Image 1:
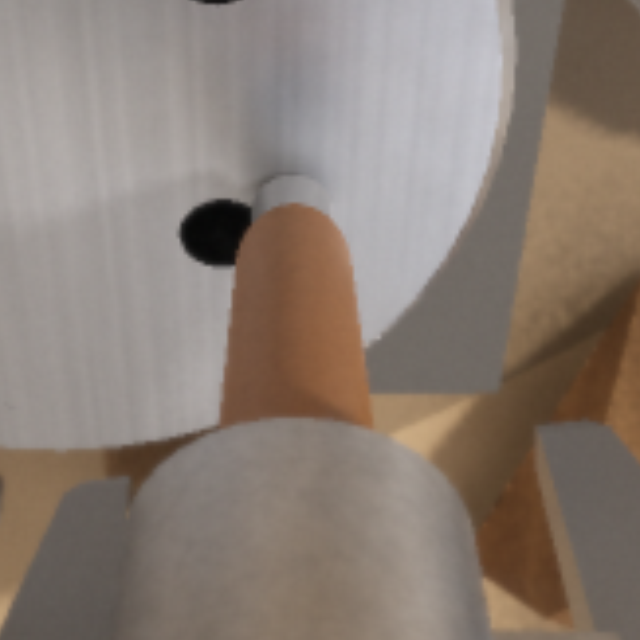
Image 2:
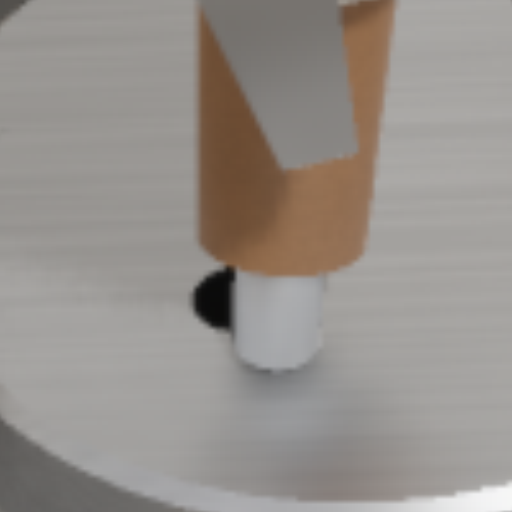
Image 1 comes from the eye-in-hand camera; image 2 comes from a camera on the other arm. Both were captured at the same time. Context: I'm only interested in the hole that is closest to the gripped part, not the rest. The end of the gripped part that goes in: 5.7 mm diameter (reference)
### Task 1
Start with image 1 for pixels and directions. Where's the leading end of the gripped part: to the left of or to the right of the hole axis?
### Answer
Right
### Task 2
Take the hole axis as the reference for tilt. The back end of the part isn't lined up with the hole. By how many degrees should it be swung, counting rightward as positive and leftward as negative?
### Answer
+3°
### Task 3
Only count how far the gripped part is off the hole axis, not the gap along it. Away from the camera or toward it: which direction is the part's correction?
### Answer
Away from the camera.
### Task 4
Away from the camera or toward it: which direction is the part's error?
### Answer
Toward the camera.
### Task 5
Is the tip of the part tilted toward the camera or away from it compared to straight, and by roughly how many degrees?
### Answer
Away from the camera, 8°
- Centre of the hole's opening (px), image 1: (222, 234)
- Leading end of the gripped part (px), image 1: (292, 209)
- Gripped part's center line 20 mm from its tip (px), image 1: (294, 383)
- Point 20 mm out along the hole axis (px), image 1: (225, 444)
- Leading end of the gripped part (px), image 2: (275, 341)
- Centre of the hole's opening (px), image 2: (239, 297)
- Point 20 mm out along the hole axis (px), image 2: (206, 66)
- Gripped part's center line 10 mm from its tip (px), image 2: (282, 223)
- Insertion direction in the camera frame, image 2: [0.02, 0.73, 0.68]
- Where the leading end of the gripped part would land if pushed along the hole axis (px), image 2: (276, 349)
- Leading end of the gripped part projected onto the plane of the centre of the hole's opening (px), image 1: (292, 203)
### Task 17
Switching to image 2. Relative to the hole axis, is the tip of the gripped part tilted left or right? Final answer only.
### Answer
Left
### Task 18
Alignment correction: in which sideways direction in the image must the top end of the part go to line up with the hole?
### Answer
Left
